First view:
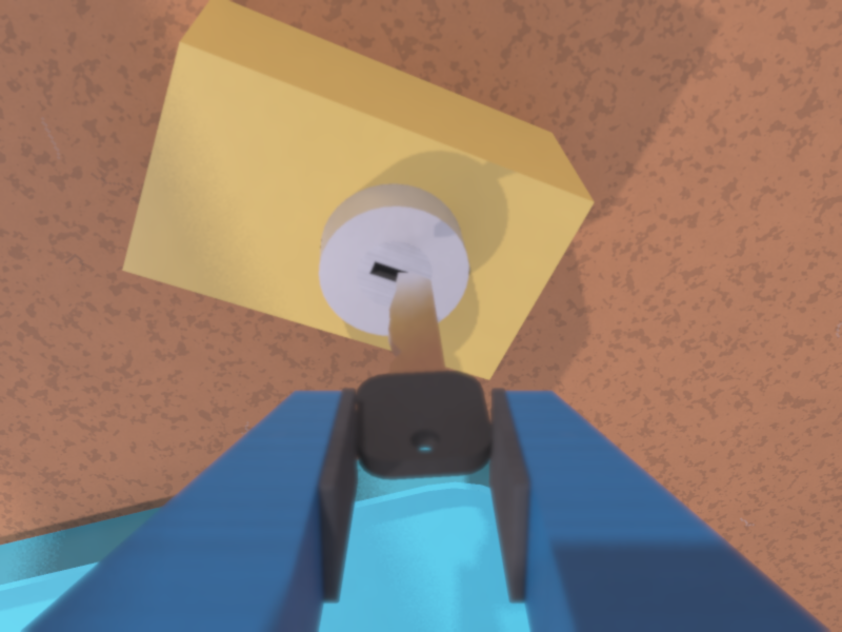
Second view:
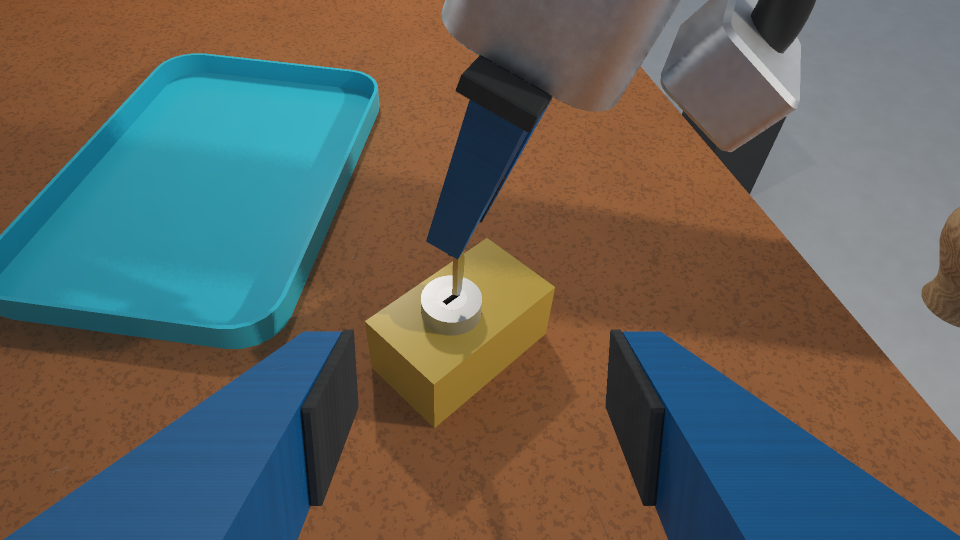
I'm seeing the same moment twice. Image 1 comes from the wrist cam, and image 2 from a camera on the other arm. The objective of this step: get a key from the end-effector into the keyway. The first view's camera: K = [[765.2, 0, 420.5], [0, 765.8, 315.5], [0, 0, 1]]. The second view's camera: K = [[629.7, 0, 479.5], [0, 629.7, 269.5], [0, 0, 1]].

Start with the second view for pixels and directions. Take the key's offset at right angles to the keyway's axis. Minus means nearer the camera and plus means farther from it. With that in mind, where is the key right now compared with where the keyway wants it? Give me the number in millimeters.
-3.2 mm

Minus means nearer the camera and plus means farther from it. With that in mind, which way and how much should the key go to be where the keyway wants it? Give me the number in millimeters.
+3.2 mm

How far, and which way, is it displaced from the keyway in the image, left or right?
3.0 mm right

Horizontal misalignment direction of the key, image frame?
right

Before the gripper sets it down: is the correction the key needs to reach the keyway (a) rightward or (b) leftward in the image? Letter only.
b

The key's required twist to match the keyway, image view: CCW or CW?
CW

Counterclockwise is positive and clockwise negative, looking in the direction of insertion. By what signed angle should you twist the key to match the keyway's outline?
-24°
